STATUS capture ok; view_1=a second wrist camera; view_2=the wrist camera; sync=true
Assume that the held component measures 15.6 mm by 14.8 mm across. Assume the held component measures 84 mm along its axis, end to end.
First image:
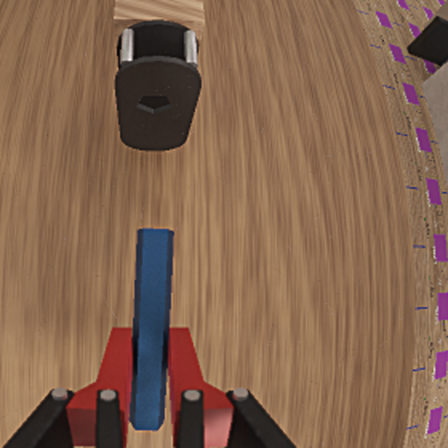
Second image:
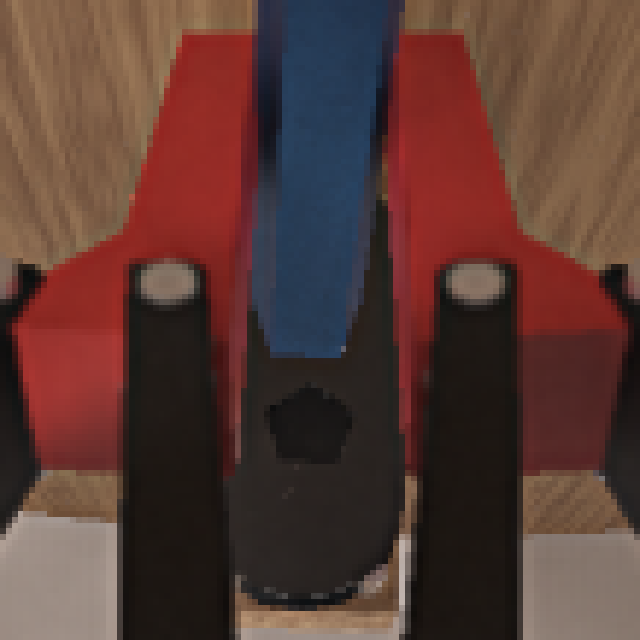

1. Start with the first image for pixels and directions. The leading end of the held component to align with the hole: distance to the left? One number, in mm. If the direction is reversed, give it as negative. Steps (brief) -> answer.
Tip at (155, 230), hole at (154, 104)
Gap along the axis ≈ 59.0 mm
Pushed straight in, it lands at (156, 105)
Its miss has a component of 1.6 px to the right
Scale that way ≈ 2.17 px/mm
Offset = 1.6 / 2.17 = 0.7 mm
Final answer: 0.7
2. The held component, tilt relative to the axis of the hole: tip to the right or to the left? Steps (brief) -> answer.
Tip at (155, 230)
50 mm back along its center line: (150, 350)
If it were straight, that would be at (154, 352)
The difference has a component of 4.1 px to the left
At about 2.45 px/mm, that's 4.1 / 2.45 = 1.7 mm
Its back end leans asin(1.7 / 50) = 2° that way, so its tip points to the right
Final answer: Right
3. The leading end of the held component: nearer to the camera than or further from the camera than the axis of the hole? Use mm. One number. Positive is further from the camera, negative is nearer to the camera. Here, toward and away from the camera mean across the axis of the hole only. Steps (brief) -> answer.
The first image: tip at (155, 230), hole at (154, 104)
The second image: tip at (306, 316), hole at (309, 426)
Let g be the gap along the axis, d the offset away from the first image's camera, and s the offset to the right in the first image
s ≈ 0.8 mm
In the first image it looks 50.6 mm out along the axis: 0.85 g + 0.53 d = 50.6
In the second image it looks 16.3 mm out along the axis: 0.26 g + 0.96 d - 0.02 s = 16.3
Solving: g = 58.9 mm, d = 1.1 mm
Final answer: 1.1
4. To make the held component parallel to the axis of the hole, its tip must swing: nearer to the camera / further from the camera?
Further
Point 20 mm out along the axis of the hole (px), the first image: (154, 142)
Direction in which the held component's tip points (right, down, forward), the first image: [0.04, -1.00, 0.06]
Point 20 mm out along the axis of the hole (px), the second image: (310, 396)
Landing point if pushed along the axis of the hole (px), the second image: (305, 422)
